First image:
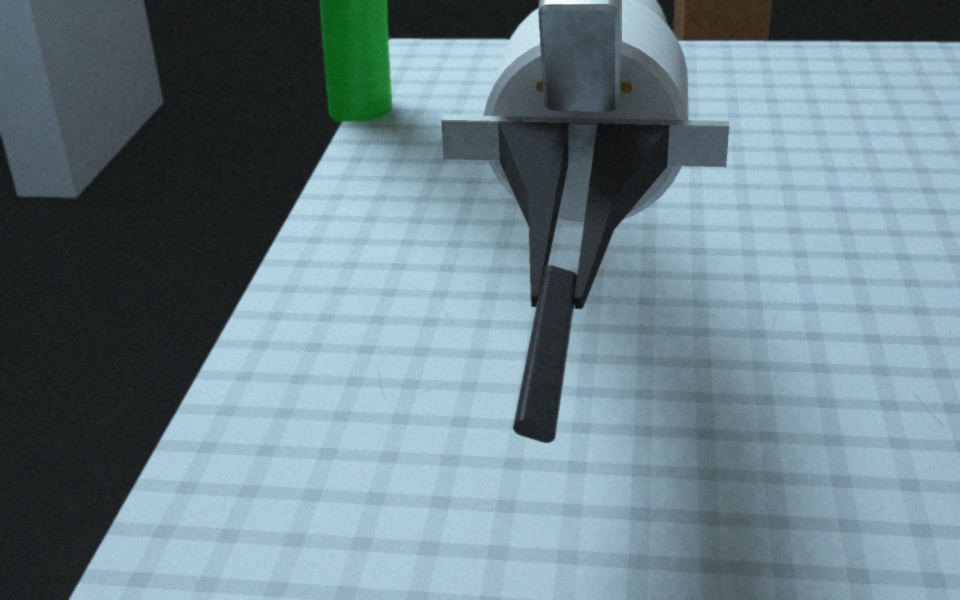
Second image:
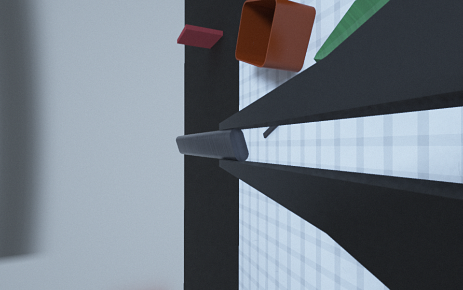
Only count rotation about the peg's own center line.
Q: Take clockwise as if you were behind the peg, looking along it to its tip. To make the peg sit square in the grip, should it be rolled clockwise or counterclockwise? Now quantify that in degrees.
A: clockwise, 18°
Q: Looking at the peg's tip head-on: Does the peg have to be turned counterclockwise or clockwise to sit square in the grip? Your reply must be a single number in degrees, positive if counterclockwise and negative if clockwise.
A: 18
